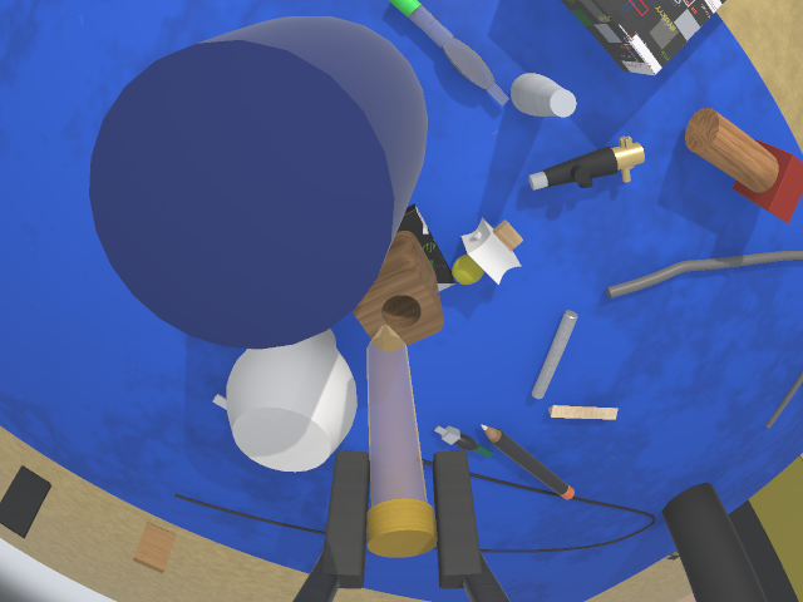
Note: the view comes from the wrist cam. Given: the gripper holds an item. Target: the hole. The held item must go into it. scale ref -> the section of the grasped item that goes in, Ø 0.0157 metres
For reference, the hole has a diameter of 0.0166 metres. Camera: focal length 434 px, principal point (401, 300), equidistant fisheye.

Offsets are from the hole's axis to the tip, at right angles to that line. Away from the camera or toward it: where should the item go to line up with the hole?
Toward it
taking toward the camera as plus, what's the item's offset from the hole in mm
-5 mm
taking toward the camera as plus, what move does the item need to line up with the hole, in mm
+5 mm
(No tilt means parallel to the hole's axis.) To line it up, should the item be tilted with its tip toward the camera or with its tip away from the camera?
Tilt it 3° with its tip away from the camera.
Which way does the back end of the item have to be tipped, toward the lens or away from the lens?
Toward the lens
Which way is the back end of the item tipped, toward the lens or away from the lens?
Away from the lens
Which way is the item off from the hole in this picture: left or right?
left
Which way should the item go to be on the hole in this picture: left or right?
right
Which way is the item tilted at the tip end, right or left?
Left
